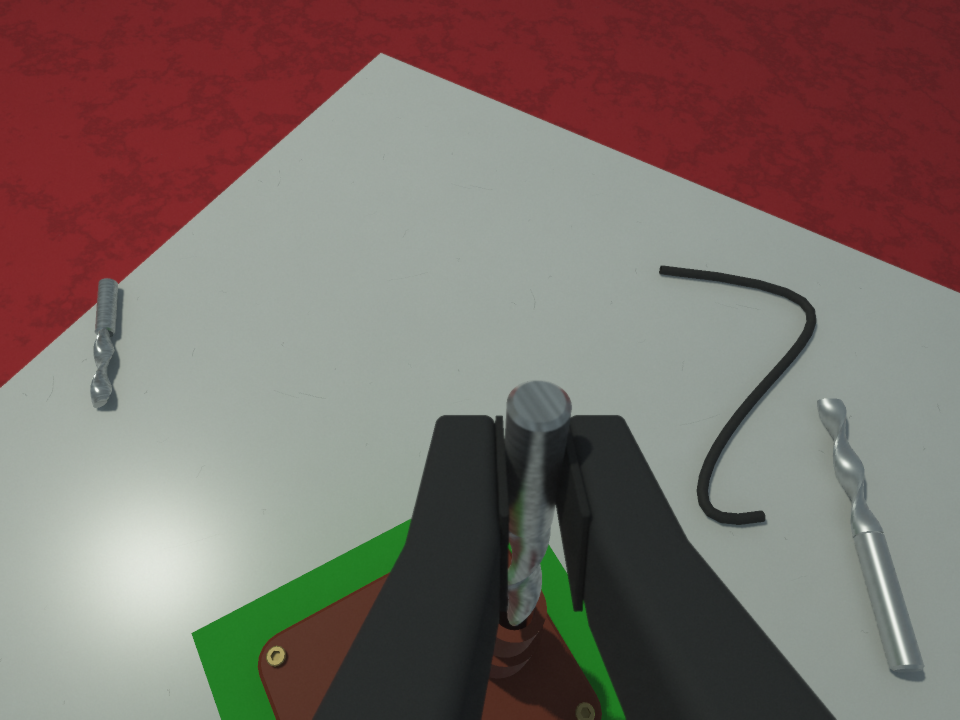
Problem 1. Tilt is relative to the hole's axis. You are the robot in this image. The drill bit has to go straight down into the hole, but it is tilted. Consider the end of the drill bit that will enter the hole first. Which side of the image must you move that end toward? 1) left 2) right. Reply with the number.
1

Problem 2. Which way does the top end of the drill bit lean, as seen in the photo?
Left

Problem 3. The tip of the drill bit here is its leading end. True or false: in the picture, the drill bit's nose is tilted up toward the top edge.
False

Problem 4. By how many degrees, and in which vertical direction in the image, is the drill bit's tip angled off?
8° down

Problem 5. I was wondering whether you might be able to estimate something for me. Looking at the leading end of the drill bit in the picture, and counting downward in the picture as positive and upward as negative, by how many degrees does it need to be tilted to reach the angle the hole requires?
-8°

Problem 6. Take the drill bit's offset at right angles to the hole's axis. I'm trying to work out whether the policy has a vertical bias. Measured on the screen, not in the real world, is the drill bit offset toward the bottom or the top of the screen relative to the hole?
Bottom

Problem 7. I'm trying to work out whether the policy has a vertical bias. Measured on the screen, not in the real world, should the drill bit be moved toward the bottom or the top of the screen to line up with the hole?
Top

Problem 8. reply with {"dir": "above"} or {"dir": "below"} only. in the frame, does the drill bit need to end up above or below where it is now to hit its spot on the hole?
{"dir": "above"}
